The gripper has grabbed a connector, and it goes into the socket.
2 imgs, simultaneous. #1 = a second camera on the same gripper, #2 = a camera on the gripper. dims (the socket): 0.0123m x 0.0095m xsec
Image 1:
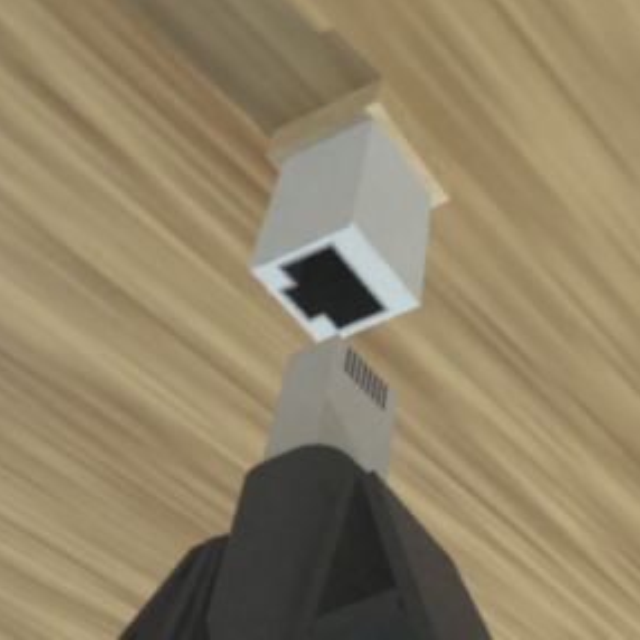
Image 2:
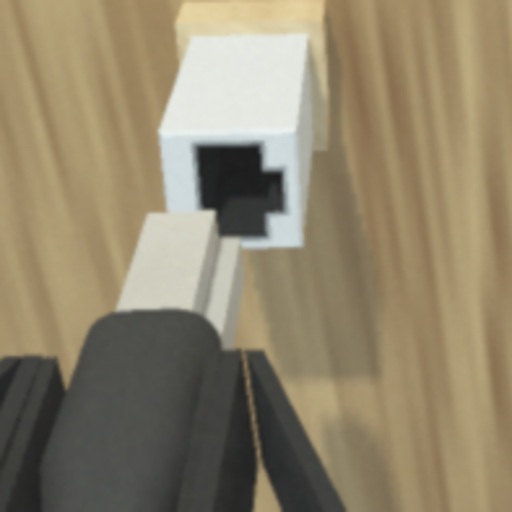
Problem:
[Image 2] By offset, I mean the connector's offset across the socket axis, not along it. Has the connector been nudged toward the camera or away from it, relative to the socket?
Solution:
Toward it
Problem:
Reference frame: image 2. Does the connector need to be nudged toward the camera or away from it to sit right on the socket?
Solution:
Away from it
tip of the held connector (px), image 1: [344, 373]
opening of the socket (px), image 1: [335, 288]
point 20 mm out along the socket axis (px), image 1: [306, 420]
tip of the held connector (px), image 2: [188, 259]
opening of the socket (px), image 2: [232, 192]
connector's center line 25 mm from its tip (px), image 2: [135, 469]
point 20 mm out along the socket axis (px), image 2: [206, 318]
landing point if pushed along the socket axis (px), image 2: [207, 180]
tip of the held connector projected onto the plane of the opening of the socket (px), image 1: [360, 289]
